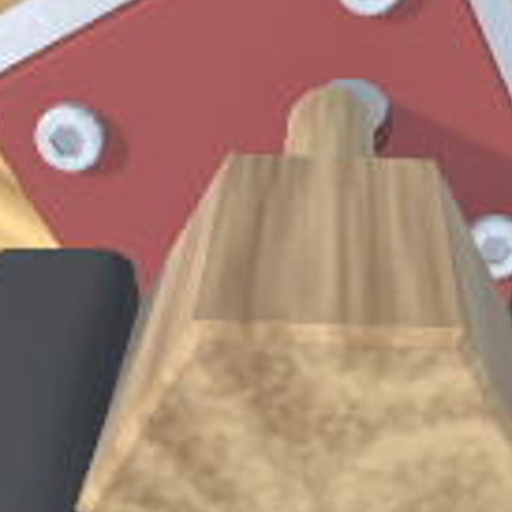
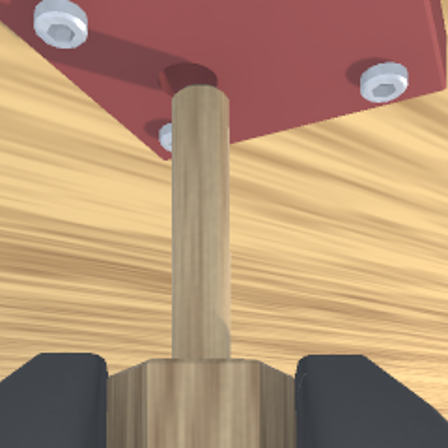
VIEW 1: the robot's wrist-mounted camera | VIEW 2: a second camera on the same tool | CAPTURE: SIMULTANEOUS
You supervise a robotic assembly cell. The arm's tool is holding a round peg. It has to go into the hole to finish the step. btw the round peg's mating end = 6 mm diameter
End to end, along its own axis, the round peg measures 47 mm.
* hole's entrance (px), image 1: (348, 122)
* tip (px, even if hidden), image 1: (330, 126)
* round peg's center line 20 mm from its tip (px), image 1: (327, 240)
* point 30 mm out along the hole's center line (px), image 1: (356, 287)
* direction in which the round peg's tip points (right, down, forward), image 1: [0.01, -0.53, 0.85]
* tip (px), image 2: (200, 98)
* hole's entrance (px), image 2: (187, 81)
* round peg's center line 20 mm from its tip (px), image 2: (200, 287)
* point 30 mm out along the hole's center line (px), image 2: (186, 371)
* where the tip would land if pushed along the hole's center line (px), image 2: (200, 83)
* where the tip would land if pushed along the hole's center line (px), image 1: (330, 119)
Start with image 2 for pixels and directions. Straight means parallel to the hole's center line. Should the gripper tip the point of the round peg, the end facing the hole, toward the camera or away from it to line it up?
Toward the camera
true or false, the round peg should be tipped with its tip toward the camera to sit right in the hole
true
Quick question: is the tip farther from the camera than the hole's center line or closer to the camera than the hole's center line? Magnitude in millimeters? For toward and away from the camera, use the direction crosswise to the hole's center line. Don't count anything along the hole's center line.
0.2 mm farther
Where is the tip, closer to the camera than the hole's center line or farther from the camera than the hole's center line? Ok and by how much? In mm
0.2 mm farther
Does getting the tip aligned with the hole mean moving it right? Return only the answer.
no
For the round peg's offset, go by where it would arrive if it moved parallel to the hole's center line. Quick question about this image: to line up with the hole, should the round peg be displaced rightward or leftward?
It should be displaced leftward.
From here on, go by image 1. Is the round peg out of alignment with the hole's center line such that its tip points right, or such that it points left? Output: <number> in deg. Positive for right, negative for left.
1
